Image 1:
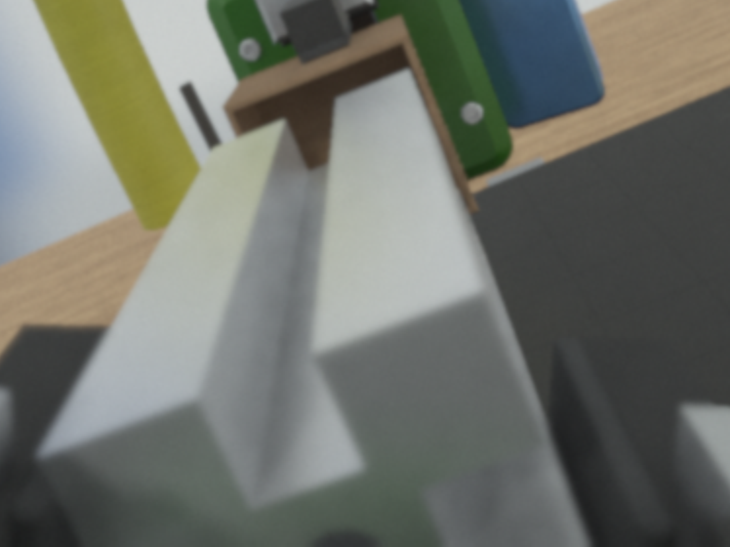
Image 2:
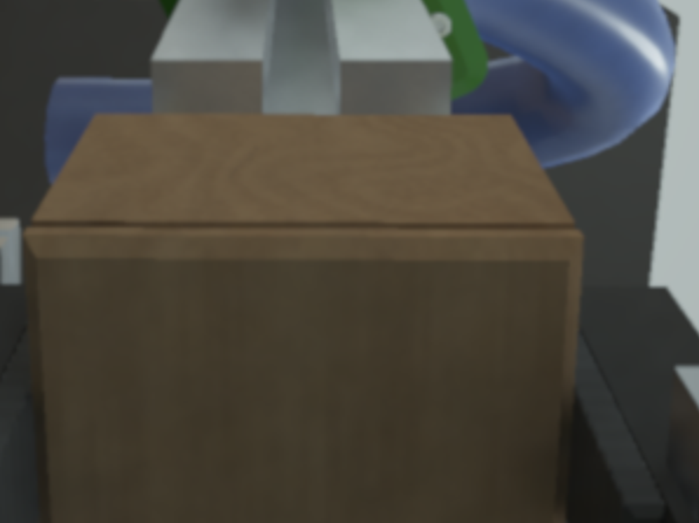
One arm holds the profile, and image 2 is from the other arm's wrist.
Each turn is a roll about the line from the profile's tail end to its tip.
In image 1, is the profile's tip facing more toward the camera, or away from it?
away
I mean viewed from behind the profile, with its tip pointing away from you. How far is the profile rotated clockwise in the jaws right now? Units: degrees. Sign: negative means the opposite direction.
-24
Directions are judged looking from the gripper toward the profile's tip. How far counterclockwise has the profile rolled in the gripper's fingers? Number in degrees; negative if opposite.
24
